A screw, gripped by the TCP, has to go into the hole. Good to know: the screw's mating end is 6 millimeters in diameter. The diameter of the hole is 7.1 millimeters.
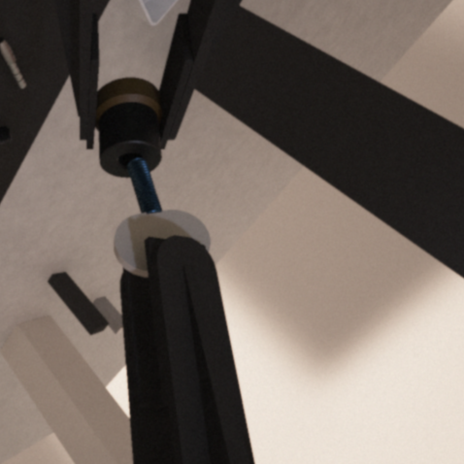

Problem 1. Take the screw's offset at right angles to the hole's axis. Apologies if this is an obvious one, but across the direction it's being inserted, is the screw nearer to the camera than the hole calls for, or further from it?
further

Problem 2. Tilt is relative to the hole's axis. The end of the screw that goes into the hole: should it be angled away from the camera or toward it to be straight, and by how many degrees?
Toward the camera, 5°

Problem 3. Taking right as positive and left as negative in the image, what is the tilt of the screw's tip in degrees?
-10°

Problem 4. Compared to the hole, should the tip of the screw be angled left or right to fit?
Right.

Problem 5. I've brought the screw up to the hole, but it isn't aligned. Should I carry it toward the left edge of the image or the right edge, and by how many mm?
The left edge, 2 mm
